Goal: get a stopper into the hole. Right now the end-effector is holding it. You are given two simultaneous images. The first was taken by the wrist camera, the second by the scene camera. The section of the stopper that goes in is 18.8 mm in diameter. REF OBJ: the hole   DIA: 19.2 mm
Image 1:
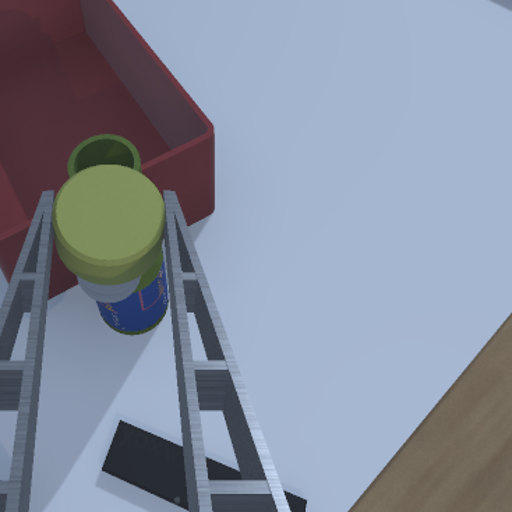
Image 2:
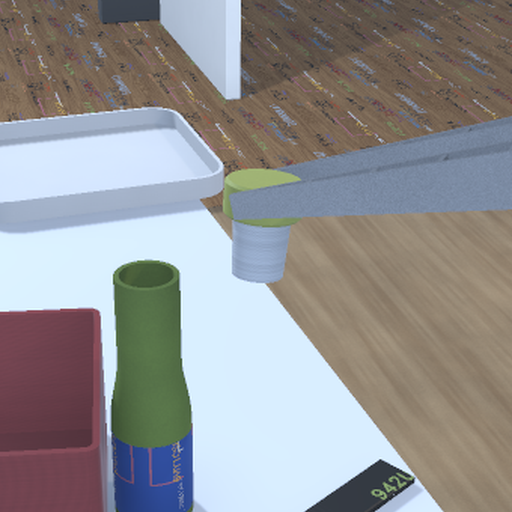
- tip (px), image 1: [108, 271]
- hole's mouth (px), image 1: [103, 163]
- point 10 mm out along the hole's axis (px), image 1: [99, 144]
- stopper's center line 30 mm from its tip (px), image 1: [108, 215]
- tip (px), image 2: [257, 273]
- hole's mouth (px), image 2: [146, 274]
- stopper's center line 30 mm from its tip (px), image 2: [265, 187]
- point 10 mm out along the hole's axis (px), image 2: [145, 248]
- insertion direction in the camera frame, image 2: [0.00, 0.89, 0.46]
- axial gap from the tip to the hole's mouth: 6.7 mm
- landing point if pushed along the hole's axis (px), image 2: [257, 291]
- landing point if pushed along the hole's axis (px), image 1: [111, 282]

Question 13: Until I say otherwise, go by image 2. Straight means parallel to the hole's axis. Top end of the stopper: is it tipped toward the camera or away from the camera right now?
away

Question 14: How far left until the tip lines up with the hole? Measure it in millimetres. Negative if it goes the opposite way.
37.6

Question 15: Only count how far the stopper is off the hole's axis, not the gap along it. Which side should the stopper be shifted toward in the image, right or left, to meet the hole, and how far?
Left, 37.6 mm

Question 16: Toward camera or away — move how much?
12.9 mm away from the camera.

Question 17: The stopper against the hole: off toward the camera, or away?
toward the camera

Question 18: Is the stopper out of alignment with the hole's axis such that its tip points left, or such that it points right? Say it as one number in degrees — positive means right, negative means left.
-4

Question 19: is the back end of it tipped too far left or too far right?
right

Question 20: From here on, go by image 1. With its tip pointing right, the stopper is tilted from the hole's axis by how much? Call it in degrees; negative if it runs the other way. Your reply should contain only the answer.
-6

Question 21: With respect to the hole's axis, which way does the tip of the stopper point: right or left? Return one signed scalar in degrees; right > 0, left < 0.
-6
